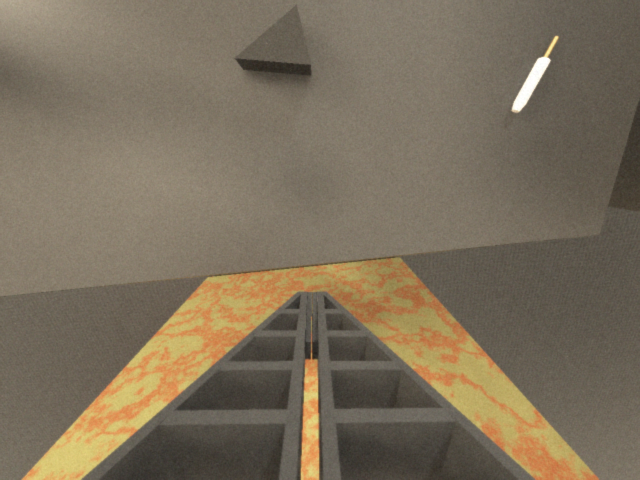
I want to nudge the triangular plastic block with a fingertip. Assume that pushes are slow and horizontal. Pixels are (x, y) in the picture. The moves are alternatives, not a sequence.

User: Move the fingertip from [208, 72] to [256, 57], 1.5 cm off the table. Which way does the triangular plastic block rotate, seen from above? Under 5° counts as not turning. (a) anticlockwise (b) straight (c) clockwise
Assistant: b

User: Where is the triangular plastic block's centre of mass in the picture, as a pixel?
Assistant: [282, 50]

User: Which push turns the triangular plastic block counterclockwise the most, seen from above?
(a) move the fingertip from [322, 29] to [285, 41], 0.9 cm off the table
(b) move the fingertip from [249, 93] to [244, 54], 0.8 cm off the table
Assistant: (a)
